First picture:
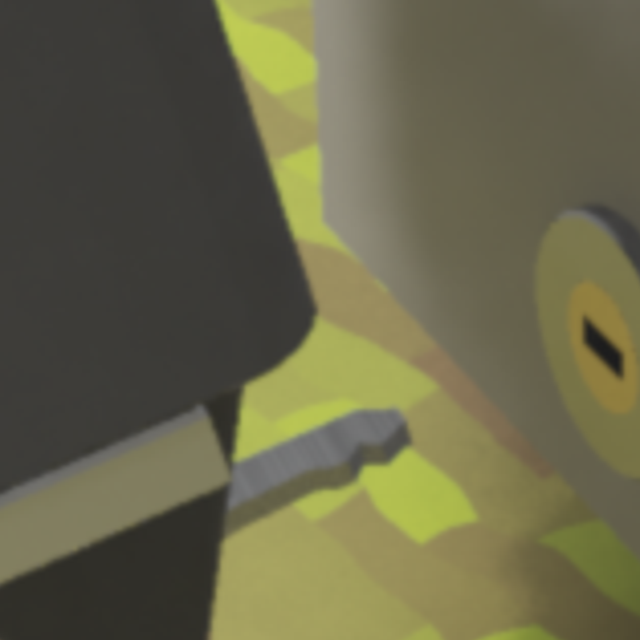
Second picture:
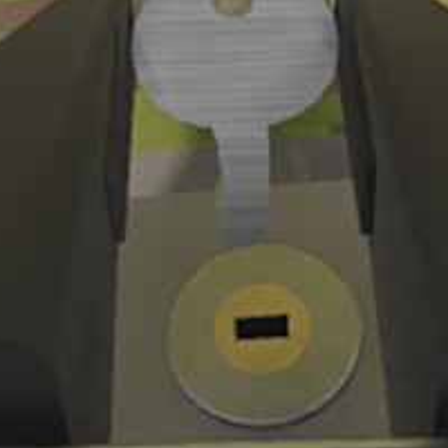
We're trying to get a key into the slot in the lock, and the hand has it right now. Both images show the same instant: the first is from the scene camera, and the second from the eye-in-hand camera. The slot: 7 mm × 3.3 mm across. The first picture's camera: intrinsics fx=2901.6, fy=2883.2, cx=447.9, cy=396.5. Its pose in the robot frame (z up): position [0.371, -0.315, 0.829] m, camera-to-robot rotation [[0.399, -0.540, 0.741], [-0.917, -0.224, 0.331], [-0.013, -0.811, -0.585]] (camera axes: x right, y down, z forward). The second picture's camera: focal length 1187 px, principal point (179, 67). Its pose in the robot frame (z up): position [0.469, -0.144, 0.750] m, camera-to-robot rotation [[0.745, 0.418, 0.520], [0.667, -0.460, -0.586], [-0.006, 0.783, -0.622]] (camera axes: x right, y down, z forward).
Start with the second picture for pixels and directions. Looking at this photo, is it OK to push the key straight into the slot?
No. Tilt the key's rear end 8° left and 12° closer to the camera, pivoting on its tip. Move the key 1.5 mm closer to the camera. Then push it straight in.
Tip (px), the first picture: (405, 425)
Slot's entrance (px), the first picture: (603, 348)
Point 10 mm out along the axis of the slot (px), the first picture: (504, 379)
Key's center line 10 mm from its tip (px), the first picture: (300, 471)
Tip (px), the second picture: (242, 239)
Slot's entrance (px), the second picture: (261, 327)
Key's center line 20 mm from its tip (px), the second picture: (237, 108)
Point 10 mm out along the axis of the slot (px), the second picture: (252, 290)
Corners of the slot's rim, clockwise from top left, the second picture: (234, 317), (288, 313), (289, 337), (234, 341)
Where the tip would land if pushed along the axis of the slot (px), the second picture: (261, 316)
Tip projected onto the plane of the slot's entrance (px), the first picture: (602, 362)

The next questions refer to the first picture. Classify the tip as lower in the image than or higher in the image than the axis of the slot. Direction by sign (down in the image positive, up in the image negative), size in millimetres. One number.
1.2
